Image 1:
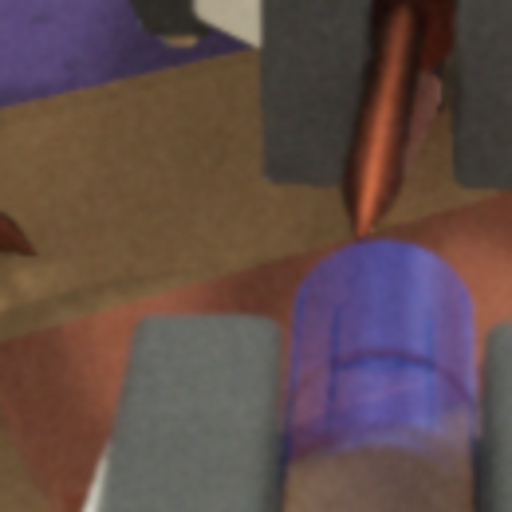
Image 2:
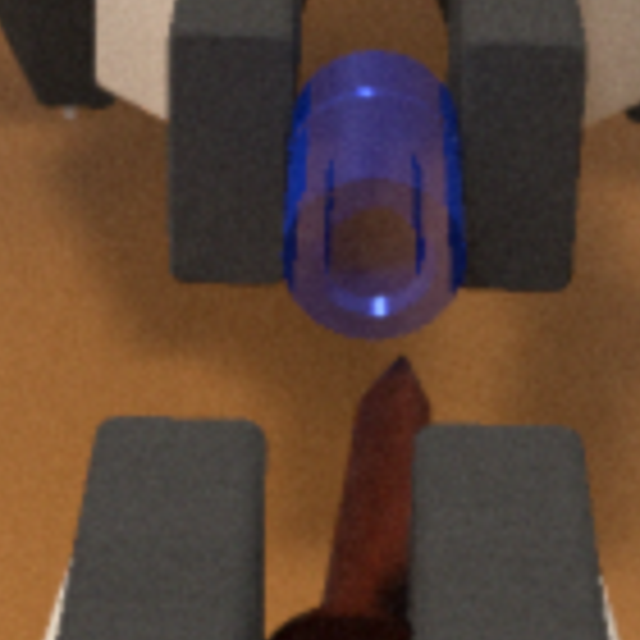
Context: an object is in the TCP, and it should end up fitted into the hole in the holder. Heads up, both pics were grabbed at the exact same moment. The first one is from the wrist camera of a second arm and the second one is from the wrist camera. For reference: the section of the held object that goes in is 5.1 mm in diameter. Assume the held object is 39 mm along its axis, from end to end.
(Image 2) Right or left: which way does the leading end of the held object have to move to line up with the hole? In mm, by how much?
2 mm left

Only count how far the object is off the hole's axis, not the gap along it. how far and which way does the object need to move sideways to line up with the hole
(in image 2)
2 mm left

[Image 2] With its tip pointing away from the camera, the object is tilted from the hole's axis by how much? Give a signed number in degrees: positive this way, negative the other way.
3

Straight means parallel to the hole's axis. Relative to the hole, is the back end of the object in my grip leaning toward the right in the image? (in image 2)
No

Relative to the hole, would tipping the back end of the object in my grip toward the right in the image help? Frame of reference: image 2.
Yes

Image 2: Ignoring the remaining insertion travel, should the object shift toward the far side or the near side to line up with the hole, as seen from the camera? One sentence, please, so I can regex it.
It should shift toward the near side.

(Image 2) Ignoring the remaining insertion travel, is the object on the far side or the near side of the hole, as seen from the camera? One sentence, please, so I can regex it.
It is on the far side.

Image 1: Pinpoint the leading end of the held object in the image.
(359, 239)

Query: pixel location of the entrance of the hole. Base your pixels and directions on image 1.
(383, 318)

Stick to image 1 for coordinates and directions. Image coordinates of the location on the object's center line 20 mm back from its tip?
(383, 118)

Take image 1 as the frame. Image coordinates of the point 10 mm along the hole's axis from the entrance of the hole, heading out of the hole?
(384, 251)

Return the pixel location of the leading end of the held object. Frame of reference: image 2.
(402, 359)

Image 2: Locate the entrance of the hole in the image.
(374, 260)

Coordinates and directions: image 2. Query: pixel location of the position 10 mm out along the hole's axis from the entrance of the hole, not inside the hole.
(373, 329)

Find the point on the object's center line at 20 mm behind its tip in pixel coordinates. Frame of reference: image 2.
(379, 512)

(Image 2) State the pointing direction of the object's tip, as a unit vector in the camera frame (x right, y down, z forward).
[0.05, -0.38, 0.93]

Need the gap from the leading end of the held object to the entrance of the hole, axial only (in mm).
13

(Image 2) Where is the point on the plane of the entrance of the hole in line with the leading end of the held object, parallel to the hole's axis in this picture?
(401, 269)

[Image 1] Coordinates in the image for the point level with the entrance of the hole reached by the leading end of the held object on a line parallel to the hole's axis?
(356, 325)

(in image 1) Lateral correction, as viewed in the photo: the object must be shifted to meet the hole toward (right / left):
Right

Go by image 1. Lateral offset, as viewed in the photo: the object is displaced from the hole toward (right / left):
Left
